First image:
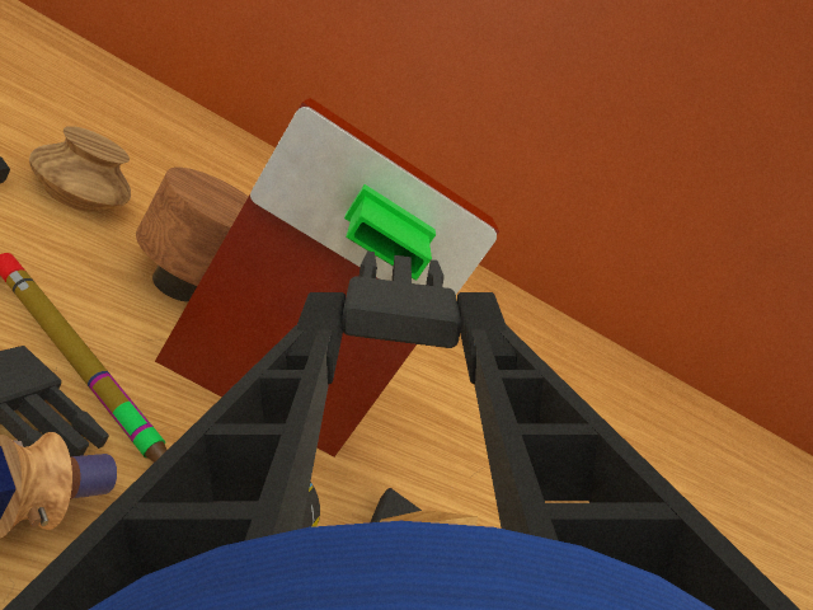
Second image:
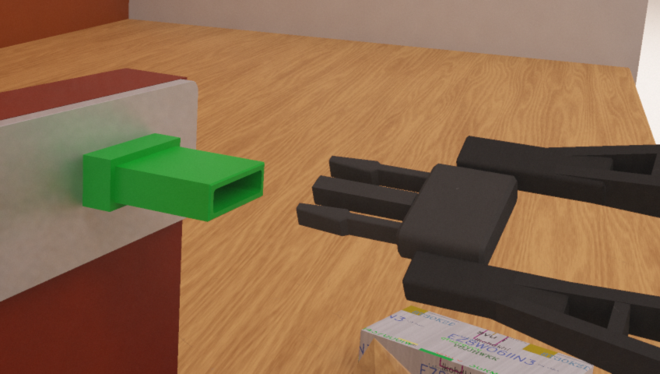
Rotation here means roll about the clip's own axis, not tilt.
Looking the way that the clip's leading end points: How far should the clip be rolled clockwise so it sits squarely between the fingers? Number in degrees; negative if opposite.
-8

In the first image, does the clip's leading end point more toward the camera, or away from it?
away

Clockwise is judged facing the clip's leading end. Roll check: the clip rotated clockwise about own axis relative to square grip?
no
